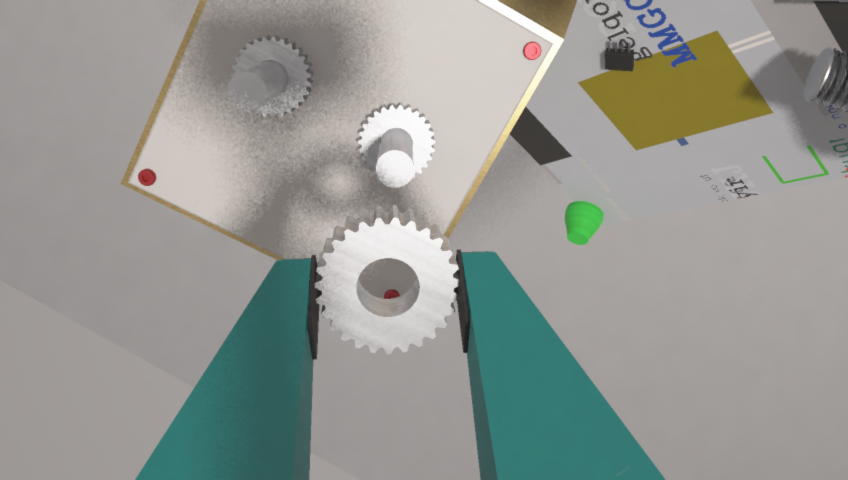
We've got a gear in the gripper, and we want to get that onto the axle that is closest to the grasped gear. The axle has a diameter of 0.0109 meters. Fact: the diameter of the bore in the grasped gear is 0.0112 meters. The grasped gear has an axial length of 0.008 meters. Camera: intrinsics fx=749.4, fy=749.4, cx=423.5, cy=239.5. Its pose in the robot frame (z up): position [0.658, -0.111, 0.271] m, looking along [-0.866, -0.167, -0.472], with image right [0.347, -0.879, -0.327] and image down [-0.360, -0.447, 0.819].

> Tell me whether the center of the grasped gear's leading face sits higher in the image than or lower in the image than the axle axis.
lower

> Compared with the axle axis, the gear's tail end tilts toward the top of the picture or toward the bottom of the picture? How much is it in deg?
0°

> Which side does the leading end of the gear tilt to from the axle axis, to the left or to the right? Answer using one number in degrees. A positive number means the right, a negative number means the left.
-2

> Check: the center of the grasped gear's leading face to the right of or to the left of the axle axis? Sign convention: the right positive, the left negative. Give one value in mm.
-0.3

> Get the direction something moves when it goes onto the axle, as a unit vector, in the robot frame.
[-0.72, 0.00, -0.69]

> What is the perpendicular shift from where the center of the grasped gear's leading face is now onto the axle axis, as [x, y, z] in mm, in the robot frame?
[1.2, 0.6, -1.3]

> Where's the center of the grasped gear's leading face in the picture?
x=387, y=271

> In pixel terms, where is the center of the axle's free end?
x=395, y=169

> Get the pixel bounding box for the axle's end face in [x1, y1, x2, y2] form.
[376, 150, 413, 187]

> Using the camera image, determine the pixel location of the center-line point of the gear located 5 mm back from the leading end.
x=387, y=280

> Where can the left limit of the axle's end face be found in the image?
x=375, y=169

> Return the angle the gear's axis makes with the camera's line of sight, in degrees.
20

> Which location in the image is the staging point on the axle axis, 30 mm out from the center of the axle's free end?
x=393, y=195

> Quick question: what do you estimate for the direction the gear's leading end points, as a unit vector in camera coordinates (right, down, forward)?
[-0.06, -0.31, 0.95]

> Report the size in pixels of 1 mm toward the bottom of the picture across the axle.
3.4

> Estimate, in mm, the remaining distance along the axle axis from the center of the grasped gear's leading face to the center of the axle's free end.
Unclear from nearly end-on: probably 72 to 95 mm. A side view would settle it.

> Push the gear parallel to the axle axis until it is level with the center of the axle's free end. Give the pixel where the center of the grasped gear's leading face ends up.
x=393, y=175

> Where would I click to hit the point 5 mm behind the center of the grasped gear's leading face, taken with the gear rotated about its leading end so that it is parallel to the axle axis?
x=386, y=280
